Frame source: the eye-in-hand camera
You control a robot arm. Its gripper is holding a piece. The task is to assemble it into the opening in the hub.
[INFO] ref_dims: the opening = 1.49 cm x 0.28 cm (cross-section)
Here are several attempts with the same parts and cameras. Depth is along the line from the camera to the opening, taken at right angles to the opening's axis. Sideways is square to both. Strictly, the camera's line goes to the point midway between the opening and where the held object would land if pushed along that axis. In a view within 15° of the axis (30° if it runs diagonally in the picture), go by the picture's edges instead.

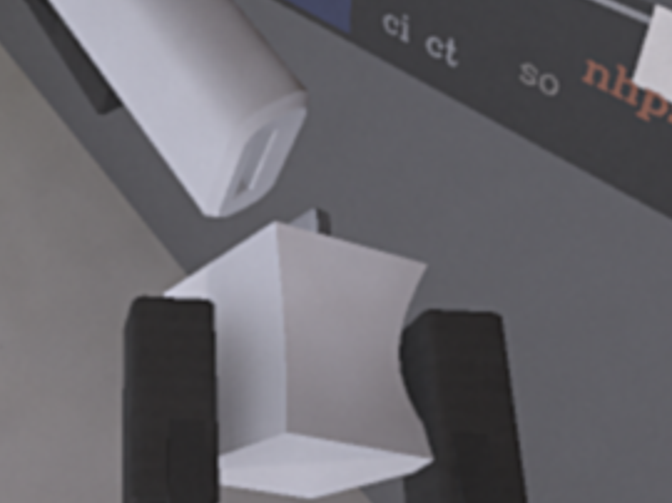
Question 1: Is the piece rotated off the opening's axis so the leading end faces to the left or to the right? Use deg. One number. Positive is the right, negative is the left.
+28.5
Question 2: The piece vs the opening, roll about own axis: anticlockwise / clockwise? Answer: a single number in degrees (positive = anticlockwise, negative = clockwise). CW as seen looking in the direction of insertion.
-23.6
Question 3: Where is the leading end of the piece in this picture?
(286, 231)
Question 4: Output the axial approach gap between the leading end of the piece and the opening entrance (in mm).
11 mm

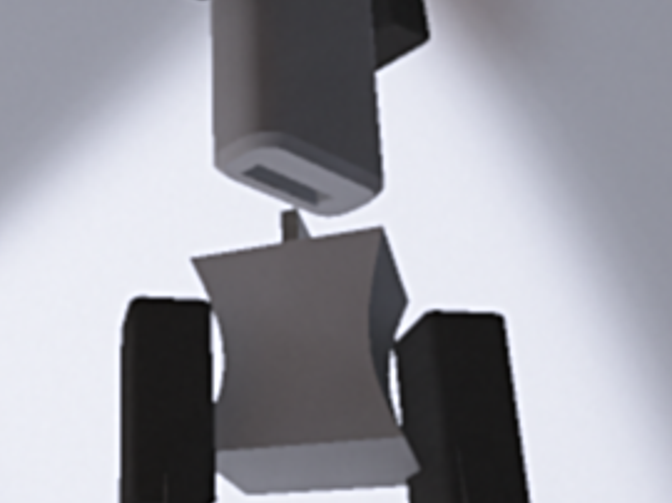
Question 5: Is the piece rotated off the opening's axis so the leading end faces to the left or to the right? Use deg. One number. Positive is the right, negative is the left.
-0.8
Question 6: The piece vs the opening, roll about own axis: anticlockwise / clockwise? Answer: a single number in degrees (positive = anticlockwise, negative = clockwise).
-30.3
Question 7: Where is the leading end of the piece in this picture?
(300, 231)
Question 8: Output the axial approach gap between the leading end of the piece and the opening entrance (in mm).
10 mm

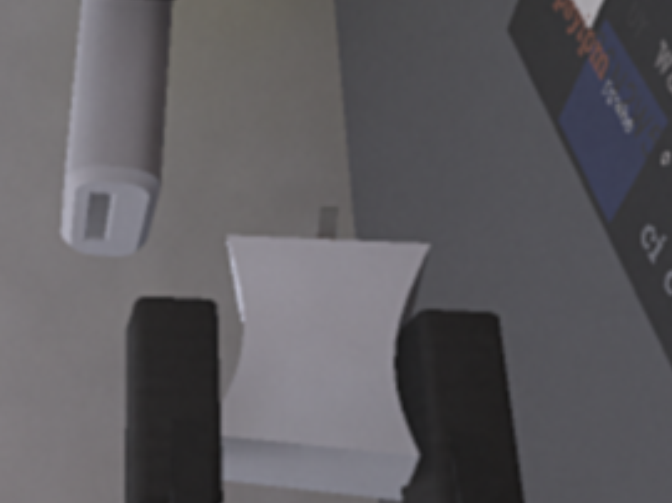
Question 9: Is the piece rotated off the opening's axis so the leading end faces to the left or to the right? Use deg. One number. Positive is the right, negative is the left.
+4.2
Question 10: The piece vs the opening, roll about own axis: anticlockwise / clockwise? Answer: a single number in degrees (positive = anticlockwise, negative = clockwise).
+15.0
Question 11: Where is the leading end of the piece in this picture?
(328, 230)
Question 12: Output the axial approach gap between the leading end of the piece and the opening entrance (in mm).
2 mm

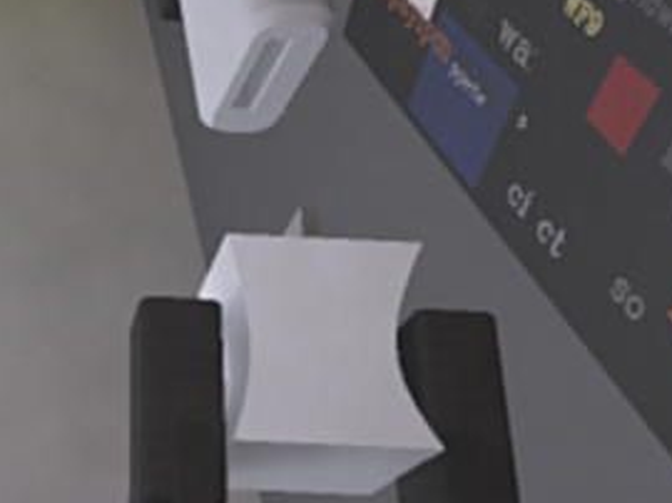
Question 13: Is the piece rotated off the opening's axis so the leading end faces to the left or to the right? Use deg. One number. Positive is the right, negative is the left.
+6.8
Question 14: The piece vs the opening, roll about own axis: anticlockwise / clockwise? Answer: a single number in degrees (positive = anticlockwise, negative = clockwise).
+6.9
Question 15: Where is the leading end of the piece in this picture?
(293, 231)
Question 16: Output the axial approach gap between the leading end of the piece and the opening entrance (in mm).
22 mm

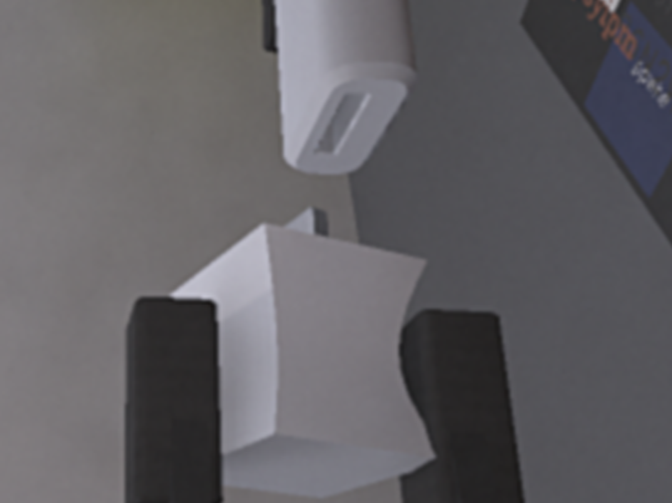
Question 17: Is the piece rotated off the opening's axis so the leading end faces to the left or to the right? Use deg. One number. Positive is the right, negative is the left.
0.0
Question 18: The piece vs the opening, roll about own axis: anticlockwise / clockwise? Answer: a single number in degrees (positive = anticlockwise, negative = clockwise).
-19.3
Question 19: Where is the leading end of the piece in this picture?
(287, 231)
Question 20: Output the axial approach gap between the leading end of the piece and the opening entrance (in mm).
17 mm

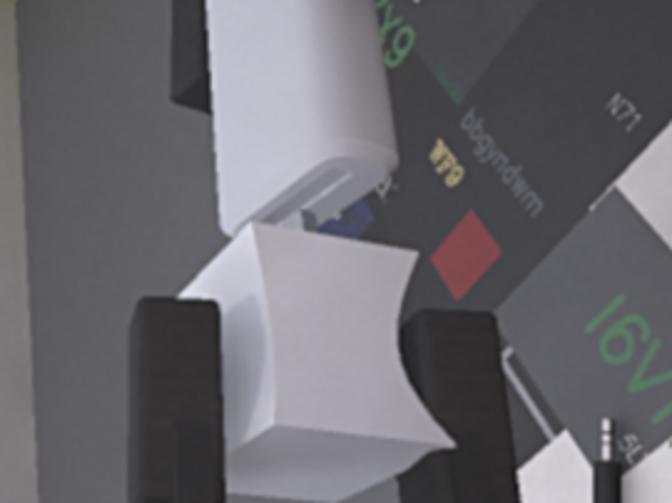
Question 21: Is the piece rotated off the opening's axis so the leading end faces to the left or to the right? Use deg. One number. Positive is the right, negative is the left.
-1.9
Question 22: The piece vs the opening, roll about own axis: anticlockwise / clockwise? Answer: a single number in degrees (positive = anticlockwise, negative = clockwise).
+6.4
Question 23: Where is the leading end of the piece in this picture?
(278, 236)
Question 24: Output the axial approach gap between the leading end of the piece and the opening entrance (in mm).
3 mm

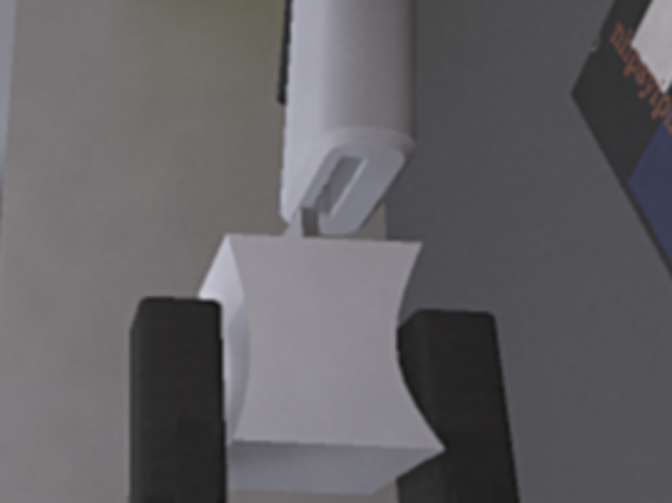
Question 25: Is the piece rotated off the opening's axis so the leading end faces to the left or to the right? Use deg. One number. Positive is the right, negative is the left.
-5.5
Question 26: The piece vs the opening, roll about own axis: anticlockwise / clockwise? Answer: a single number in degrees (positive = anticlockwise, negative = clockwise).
0.0
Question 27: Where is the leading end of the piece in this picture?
(293, 231)
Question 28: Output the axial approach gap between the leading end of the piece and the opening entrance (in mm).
9 mm

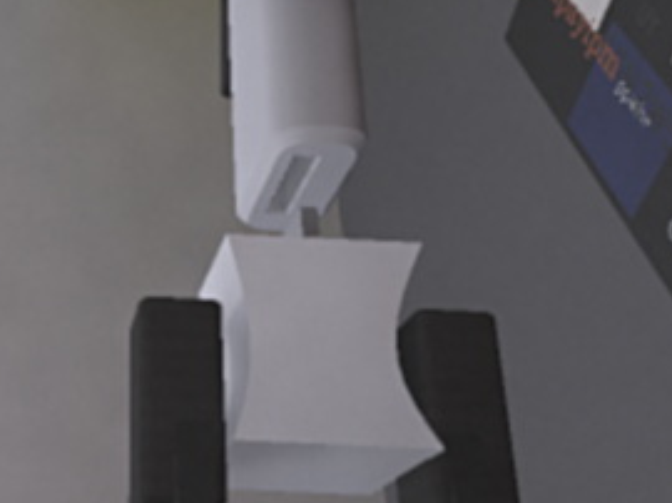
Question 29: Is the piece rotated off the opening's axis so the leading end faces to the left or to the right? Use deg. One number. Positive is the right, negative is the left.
0.0
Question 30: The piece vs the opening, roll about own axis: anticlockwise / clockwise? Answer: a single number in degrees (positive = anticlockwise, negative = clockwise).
0.0
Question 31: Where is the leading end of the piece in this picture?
(293, 231)
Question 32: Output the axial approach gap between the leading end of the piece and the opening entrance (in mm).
7 mm
